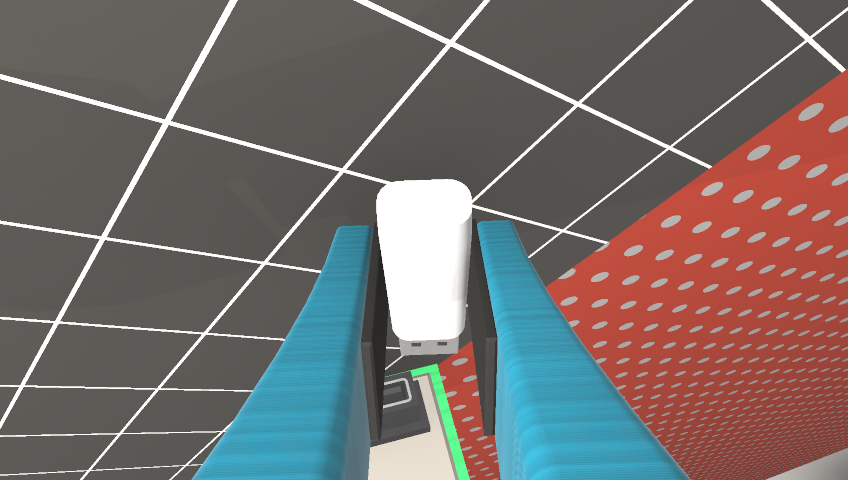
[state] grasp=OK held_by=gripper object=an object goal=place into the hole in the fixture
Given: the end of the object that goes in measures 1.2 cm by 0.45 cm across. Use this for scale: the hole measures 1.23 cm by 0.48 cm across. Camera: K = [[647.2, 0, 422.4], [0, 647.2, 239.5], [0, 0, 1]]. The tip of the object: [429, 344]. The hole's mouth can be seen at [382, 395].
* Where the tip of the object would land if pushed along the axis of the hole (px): [430, 382]
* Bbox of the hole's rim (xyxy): [354, 380, 409, 411]
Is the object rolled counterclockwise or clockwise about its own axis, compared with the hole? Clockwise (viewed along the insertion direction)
Clockwise
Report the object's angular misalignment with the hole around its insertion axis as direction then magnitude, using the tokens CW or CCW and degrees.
CW 13
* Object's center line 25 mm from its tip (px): [427, 289]
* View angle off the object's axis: 23°
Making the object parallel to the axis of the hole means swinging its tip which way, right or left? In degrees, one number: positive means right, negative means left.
0
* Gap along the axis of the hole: 23 mm
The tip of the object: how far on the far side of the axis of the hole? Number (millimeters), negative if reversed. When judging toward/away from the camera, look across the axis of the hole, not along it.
2
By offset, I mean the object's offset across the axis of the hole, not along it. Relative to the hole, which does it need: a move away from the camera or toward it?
toward
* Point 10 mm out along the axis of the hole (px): [378, 381]
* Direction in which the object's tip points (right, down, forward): [0.02, 0.53, 0.85]
